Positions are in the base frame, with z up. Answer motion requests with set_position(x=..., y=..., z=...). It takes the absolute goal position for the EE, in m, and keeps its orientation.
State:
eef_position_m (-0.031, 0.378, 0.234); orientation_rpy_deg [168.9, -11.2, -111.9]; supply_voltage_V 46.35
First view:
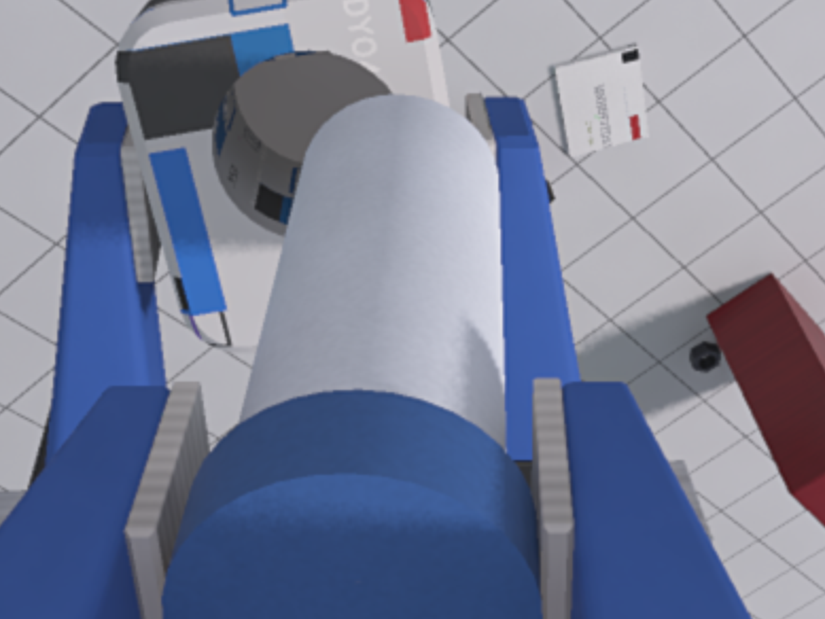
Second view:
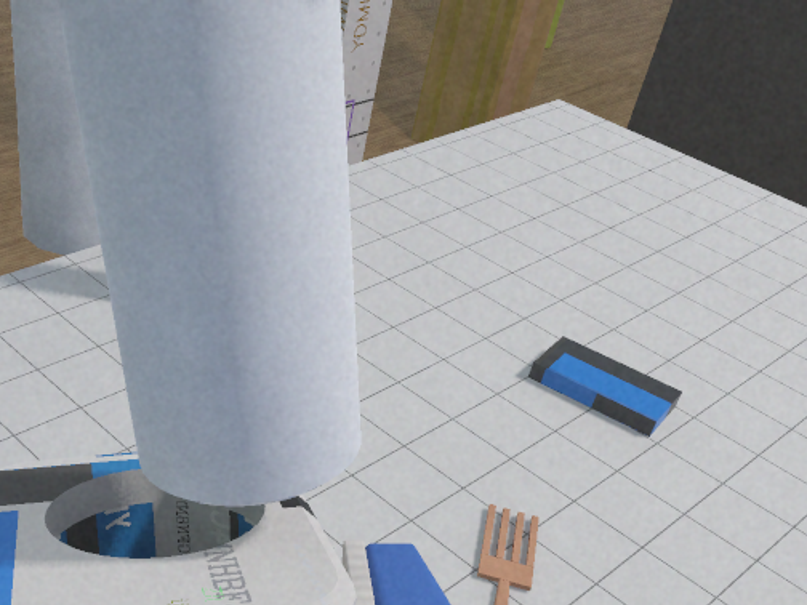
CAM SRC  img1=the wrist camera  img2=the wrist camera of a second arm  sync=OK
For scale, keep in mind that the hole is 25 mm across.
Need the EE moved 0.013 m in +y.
set_position(x=-0.031, y=0.391, z=0.234)

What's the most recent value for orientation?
[168.9, -11.2, -111.9]
